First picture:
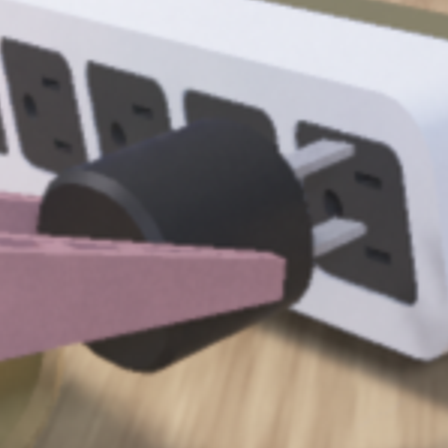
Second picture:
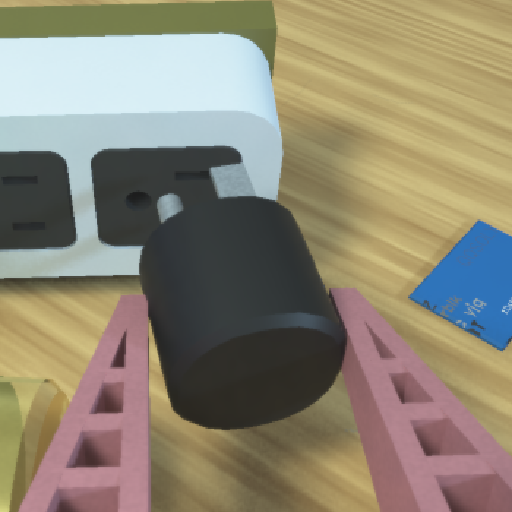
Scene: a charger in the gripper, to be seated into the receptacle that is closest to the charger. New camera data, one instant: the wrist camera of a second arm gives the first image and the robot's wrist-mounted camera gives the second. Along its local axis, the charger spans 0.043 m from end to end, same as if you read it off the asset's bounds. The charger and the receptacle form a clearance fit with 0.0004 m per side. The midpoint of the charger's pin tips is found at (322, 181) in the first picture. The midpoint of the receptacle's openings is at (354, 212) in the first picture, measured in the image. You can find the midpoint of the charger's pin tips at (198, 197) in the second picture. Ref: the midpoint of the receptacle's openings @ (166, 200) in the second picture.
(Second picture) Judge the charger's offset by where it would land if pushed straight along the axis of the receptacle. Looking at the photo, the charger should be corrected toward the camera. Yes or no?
No
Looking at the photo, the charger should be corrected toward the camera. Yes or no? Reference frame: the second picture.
No
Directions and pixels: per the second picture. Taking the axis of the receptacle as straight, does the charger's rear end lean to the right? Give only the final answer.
Yes
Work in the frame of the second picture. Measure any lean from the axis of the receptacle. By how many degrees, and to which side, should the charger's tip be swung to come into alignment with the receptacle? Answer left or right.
10 degrees, right
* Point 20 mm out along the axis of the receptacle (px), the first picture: (250, 248)
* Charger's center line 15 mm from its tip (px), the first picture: (251, 212)
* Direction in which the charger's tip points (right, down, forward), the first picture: [0.59, -0.37, 0.72]
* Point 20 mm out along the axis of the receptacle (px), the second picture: (169, 272)
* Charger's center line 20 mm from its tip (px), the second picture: (224, 273)
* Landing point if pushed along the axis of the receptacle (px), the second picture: (196, 165)
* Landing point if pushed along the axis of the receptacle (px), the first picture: (368, 166)
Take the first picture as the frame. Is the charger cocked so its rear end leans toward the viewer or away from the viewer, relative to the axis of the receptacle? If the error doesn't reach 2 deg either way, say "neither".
Toward
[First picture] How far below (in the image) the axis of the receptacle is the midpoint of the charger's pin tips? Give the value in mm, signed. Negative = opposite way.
-6.2
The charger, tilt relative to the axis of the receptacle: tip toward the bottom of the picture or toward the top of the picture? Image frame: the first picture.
Up
